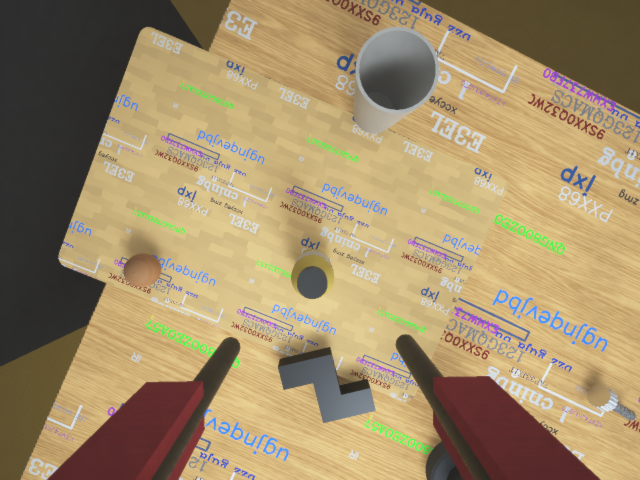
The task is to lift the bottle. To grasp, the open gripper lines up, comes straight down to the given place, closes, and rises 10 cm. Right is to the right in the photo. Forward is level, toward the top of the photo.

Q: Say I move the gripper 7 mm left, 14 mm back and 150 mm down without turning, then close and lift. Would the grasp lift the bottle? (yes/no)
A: no
